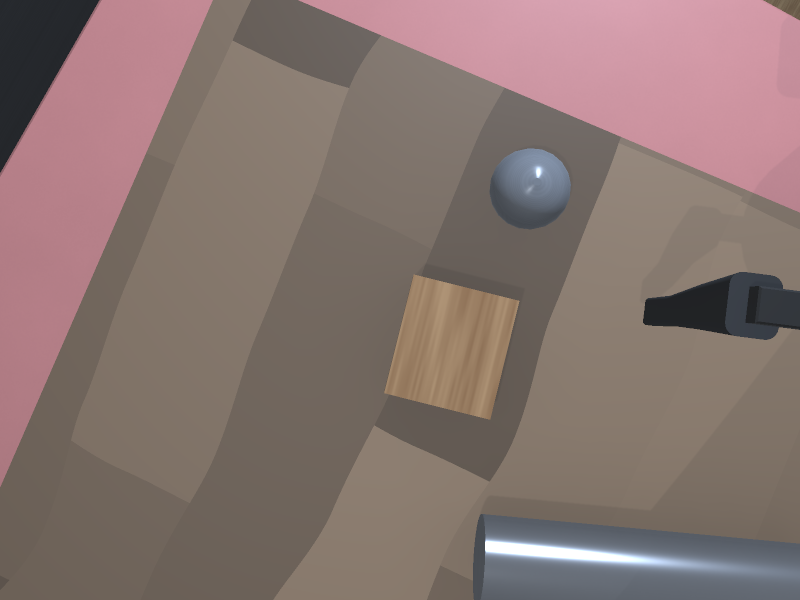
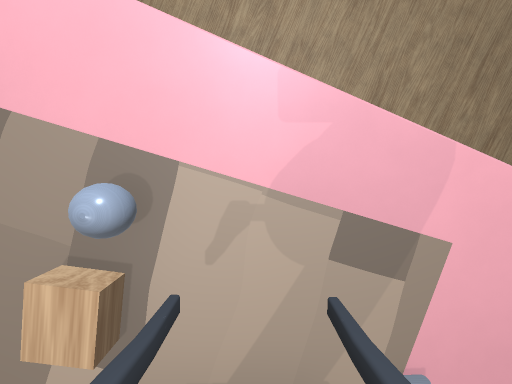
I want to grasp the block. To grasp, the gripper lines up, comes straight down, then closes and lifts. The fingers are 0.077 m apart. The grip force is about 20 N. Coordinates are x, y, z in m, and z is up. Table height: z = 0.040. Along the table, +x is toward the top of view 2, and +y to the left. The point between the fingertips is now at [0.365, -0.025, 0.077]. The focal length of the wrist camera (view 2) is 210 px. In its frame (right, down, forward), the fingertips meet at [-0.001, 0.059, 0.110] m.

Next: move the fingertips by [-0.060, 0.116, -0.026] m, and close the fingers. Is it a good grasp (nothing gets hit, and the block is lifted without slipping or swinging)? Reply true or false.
false

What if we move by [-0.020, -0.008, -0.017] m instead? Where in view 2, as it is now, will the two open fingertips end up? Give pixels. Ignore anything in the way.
[203, 318] and [329, 319]
